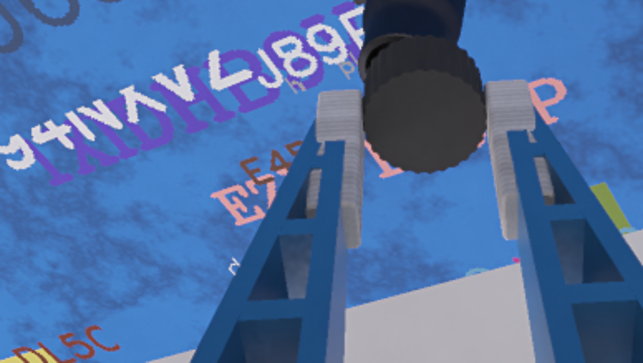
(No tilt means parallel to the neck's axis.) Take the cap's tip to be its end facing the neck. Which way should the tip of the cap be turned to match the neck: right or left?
Right
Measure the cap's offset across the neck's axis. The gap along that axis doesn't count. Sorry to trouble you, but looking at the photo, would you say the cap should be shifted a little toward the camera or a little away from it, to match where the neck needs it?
away
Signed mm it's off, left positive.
-4.9 mm
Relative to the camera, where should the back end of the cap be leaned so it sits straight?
Away from the camera
